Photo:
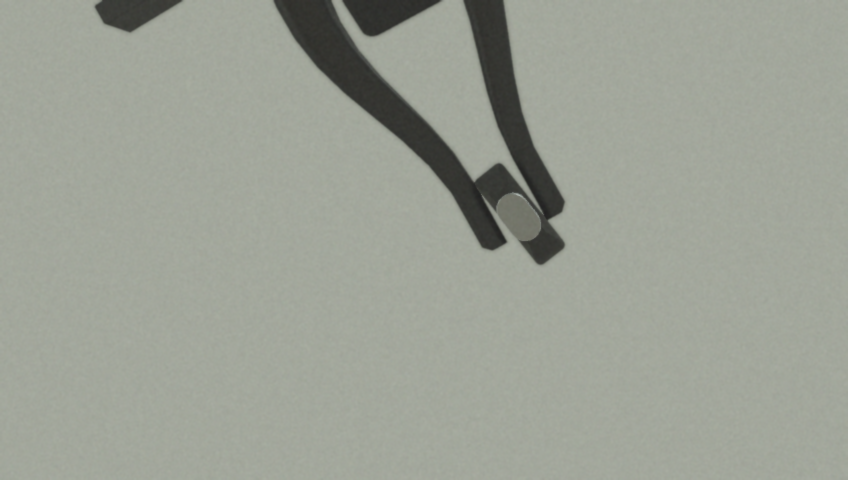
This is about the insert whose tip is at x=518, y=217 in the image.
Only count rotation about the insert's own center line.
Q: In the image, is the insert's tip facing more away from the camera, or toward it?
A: Toward
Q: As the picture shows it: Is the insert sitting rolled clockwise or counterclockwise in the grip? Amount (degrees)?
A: Counterclockwise, 9°
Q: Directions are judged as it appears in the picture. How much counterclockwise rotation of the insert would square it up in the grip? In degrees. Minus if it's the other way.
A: -9
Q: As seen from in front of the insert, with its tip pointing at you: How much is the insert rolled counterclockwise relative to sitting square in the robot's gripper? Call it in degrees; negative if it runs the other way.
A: 9
